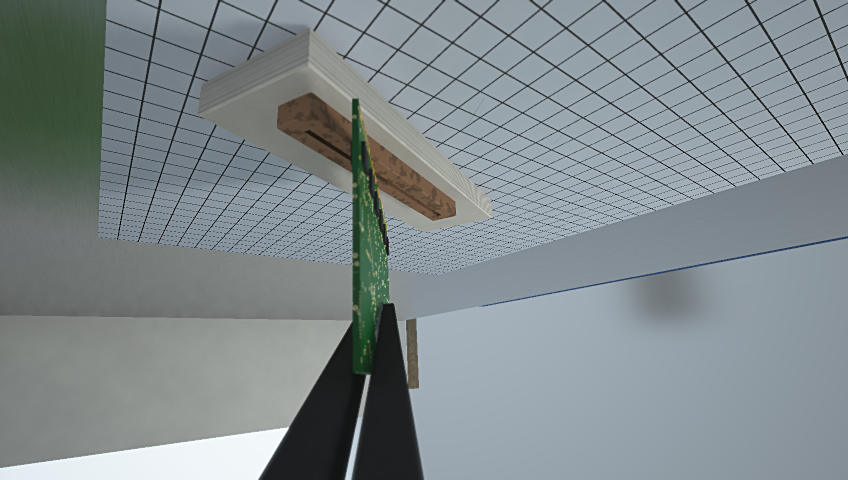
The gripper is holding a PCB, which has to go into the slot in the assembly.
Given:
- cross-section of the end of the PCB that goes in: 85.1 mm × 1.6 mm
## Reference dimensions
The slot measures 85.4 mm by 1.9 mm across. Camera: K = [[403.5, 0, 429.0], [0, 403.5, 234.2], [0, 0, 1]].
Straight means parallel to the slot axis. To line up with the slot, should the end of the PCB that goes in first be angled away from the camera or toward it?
toward
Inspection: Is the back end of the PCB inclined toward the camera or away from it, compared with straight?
The back end is inclined 3° toward the camera.
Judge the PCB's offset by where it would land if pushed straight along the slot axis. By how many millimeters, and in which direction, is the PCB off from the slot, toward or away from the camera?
9 mm toward the camera
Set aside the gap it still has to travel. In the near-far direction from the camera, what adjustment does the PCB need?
Move it farther from the camera.
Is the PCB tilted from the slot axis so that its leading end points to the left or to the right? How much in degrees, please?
left, 1°
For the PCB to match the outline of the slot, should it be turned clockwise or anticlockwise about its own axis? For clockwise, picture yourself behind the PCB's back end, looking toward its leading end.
anticlockwise
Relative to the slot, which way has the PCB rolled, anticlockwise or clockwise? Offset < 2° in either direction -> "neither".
clockwise
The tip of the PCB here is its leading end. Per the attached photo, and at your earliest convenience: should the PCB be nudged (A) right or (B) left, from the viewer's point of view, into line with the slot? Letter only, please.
A
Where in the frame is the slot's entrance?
(389, 183)
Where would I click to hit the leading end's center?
(374, 178)
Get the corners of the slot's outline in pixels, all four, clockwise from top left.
(308, 134), (313, 132), (439, 214), (436, 214)
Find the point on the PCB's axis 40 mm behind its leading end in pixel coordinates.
(377, 292)
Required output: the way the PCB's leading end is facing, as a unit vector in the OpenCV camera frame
[-0.07, -0.94, 0.34]
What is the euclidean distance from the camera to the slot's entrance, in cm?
15.2 cm
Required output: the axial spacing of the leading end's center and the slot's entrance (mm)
2 mm
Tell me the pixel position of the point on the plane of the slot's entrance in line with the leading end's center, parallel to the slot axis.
(374, 172)
